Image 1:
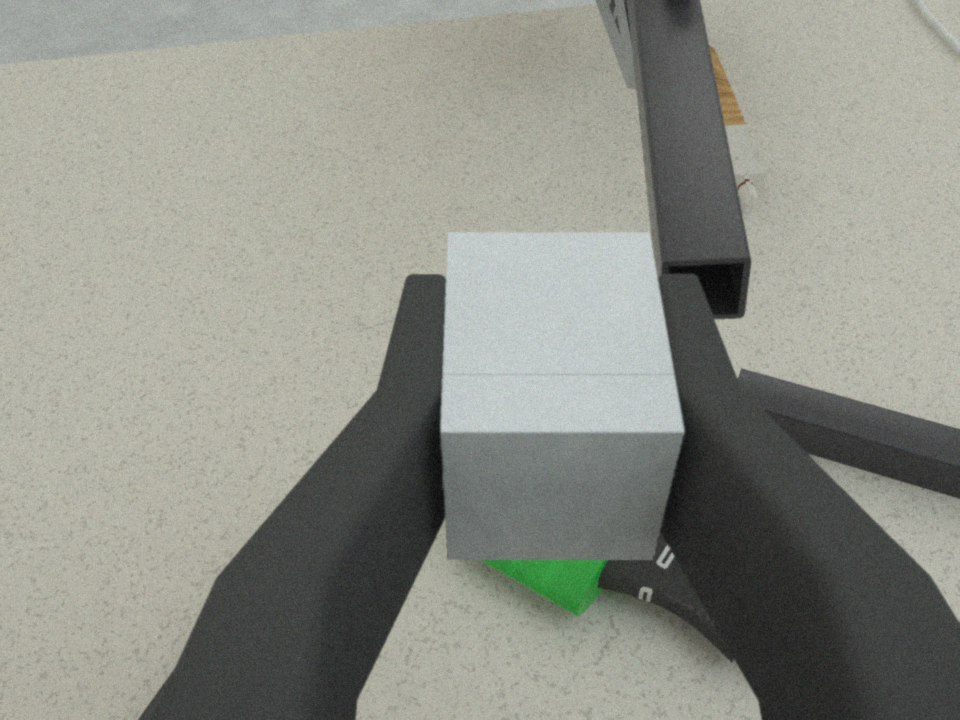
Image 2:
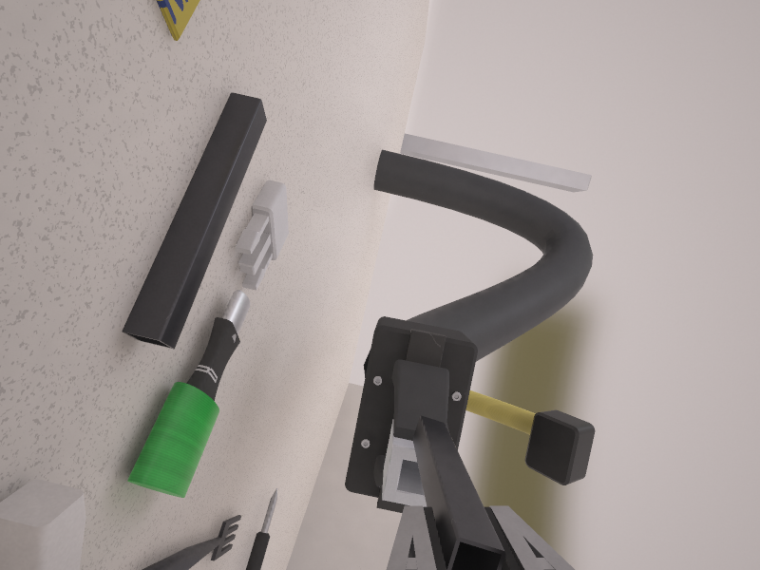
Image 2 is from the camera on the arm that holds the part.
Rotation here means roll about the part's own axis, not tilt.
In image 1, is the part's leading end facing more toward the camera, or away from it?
toward

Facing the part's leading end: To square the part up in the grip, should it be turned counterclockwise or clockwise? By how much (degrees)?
clockwise, 17°
